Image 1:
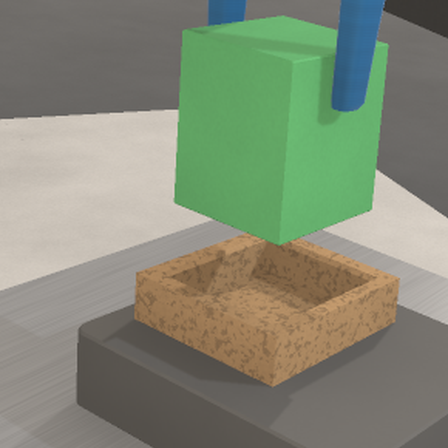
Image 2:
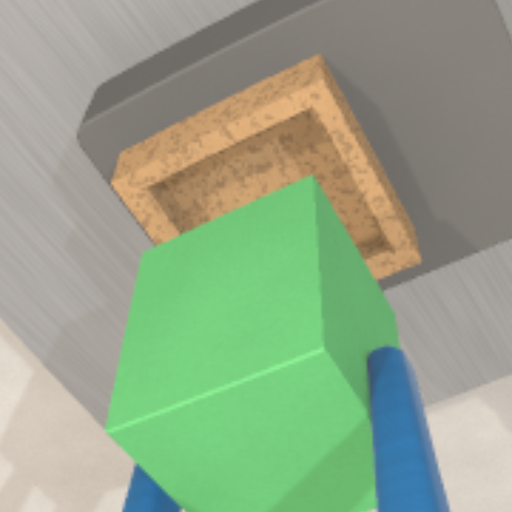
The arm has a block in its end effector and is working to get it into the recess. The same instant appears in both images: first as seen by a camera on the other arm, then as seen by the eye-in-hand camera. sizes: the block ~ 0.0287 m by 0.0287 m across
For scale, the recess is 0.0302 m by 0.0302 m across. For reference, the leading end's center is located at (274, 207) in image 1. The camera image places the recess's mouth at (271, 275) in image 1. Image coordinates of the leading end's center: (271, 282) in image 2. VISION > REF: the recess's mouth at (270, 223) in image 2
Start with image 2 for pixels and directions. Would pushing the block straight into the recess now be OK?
Yes. It's lined up and straight, so push it straight in.

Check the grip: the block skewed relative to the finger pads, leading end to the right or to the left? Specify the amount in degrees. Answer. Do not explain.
0 degrees

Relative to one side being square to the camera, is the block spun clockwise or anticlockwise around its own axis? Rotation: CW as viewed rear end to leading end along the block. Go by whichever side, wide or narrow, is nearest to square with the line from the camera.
Anticlockwise
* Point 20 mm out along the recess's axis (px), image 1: (278, 186)
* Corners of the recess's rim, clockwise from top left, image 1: (167, 273), (268, 235), (371, 277), (275, 322)
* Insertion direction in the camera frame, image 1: [-0.12, 0.96, 0.27]
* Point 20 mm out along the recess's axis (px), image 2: (269, 297)
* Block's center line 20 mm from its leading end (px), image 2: (270, 372)
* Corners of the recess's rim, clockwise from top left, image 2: (146, 192), (310, 113), (389, 253), (237, 316)
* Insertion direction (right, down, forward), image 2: [-0.01, -0.61, 0.79]
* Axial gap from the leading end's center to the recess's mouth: 15.6 mm
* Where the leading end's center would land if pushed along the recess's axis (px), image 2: (272, 225)
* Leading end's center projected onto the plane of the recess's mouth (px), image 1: (269, 276)
